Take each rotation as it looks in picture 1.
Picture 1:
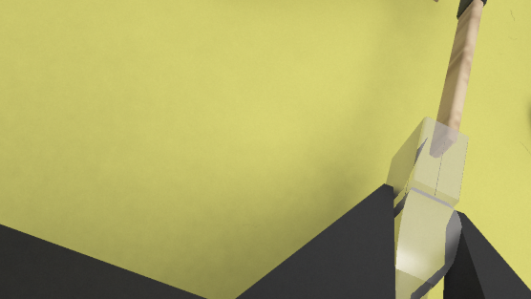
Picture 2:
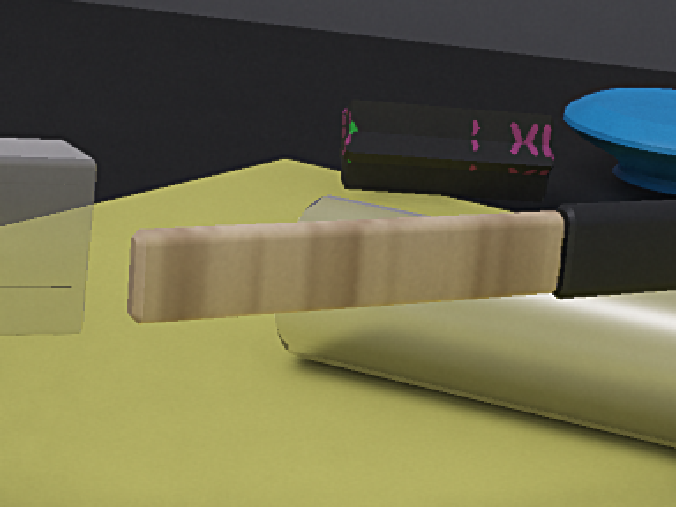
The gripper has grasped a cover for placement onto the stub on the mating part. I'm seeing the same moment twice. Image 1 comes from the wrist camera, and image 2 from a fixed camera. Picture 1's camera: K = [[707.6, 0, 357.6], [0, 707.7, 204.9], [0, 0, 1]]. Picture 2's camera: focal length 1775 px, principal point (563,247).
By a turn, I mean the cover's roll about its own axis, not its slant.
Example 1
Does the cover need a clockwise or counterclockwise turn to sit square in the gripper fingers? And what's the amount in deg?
9 deg counterclockwise
